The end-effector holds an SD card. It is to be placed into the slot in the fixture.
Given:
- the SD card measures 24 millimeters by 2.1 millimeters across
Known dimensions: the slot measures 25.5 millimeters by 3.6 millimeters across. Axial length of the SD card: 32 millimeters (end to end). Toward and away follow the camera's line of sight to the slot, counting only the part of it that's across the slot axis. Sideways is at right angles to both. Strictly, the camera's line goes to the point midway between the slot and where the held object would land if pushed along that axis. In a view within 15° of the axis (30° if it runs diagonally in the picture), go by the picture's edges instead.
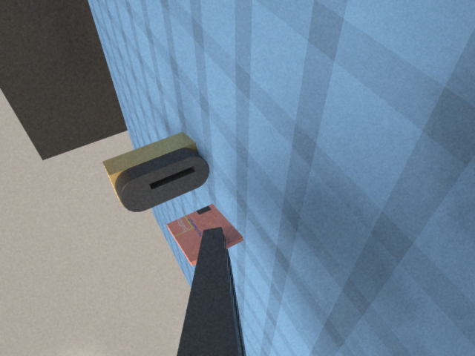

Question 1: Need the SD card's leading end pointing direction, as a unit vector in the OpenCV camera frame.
[-0.45, -0.38, 0.80]

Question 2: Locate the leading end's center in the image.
[190, 215]

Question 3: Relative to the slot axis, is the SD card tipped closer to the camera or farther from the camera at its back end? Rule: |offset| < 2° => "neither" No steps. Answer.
neither

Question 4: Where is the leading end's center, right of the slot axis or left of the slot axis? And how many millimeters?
Left, 5 mm

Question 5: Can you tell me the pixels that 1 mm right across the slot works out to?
1.9

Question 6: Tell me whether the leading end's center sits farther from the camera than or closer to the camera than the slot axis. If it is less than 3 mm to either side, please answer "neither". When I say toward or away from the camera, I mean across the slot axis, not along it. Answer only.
Farther

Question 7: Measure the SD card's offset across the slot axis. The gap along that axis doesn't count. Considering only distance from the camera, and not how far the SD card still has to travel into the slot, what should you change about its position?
Move it closer to the camera

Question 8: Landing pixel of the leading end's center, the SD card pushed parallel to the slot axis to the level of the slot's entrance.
[171, 190]

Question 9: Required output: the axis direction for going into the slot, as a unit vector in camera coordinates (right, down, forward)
[-0.45, -0.39, 0.80]

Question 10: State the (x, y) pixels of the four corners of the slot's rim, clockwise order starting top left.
[149, 184], [193, 165], [195, 171], [151, 189]

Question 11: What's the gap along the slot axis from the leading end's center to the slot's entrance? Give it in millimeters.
29 mm

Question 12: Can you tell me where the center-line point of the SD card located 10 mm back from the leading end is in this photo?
[198, 225]

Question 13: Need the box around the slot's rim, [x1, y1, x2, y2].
[149, 165, 195, 189]

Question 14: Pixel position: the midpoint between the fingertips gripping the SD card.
[217, 242]

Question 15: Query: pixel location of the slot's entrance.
[172, 177]
